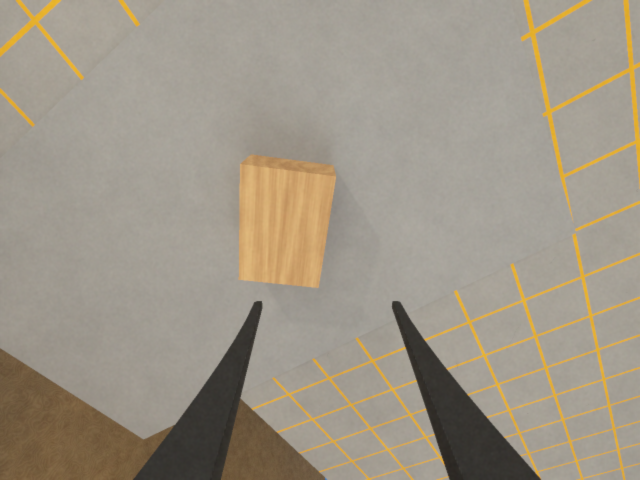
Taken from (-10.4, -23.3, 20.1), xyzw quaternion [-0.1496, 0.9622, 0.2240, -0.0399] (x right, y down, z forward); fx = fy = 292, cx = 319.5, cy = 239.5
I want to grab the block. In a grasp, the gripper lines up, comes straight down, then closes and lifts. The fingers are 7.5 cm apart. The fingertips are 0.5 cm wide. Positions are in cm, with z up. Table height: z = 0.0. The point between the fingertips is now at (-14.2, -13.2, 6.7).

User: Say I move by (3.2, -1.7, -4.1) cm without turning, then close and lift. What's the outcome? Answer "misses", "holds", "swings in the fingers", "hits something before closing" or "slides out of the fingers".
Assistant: holds

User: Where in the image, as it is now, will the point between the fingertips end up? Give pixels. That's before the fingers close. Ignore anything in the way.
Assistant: (287, 233)

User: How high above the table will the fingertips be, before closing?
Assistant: 2.5 cm
